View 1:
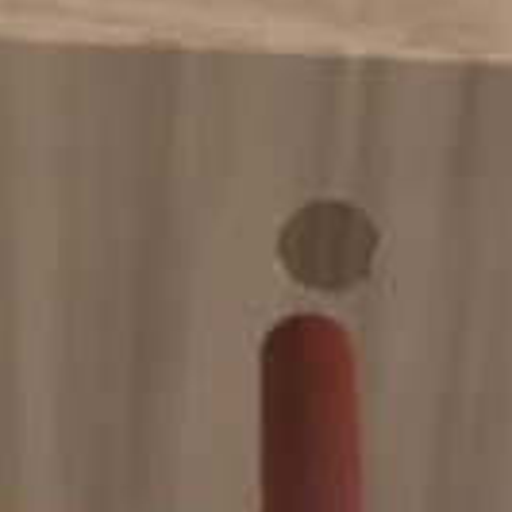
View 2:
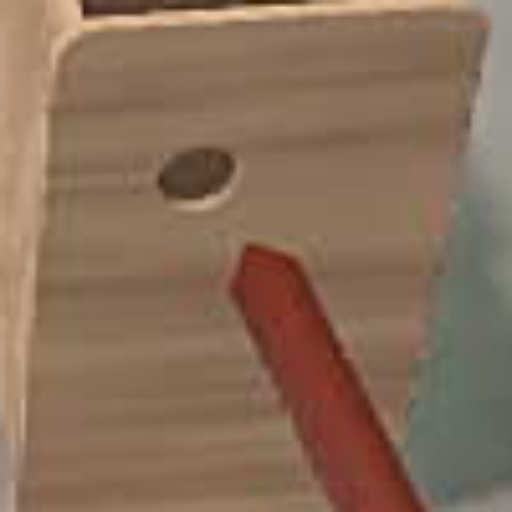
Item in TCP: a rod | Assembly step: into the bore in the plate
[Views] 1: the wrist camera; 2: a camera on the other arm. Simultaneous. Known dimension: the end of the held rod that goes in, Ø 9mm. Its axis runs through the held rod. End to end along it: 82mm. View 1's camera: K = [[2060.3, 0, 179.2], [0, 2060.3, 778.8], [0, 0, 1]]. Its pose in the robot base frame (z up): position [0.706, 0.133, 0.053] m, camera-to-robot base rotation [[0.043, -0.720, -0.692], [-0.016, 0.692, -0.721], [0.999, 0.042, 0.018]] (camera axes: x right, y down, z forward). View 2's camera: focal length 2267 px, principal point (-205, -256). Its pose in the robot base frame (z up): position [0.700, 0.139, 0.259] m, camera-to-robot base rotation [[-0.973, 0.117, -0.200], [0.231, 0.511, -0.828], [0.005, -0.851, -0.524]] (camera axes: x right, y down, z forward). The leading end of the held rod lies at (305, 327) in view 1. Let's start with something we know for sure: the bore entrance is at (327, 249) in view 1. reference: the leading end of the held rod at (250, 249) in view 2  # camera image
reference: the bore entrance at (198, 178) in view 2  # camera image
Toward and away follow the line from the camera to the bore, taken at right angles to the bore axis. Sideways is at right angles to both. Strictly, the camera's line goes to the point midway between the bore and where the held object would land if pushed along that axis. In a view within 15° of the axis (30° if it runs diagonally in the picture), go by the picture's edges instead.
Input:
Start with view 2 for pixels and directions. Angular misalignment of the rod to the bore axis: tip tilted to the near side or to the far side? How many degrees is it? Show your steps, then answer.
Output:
If it were straight, the rod would be seen about 47° from end-on
It's seen about 49° from end-on
Its rear end leans 49 - 47 = 2° to the far side, so its tip points to the near side
=> Near side, 2 degrees
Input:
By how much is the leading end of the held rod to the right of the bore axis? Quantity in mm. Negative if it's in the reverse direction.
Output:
2.9
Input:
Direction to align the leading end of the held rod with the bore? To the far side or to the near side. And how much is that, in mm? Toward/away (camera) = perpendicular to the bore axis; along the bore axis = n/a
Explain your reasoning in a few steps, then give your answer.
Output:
View 2: tip at (250, 249), bore at (198, 178)
View 1: tip at (305, 327), bore at (327, 249)
Let g be the gap along the axis, d the offset away from view 2's camera, and s the offset to the right in view 2
s ≈ 2.9 mm
In view 2 it looks 9.7 mm out along the axis: 0.71 g + 0.7 d = 9.7
In view 1 it looks -3.0 mm across the axis (right is positive): -0.99 d + 0.17 s = -3.0
Solving: g = 10.2 mm, d = 3.5 mm
=> Near side, 3.5 mm
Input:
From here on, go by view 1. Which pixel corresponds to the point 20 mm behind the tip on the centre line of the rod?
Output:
(310, 436)
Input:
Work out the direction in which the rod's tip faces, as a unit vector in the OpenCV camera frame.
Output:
[0.02, -0.65, 0.76]
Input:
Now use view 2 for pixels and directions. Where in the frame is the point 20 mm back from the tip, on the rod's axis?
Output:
(312, 375)
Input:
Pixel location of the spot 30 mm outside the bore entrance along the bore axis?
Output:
(267, 363)
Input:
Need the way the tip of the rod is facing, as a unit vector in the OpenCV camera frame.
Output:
[-0.18, -0.53, 0.83]
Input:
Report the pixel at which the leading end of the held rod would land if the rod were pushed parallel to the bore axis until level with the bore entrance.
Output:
(228, 190)
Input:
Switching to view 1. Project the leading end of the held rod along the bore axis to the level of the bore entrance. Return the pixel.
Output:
(301, 285)
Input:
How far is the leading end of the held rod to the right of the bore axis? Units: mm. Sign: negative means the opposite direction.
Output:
-2.9
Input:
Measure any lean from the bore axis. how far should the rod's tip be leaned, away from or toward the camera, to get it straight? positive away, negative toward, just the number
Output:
+4°
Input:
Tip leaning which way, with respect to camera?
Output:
Toward the camera.
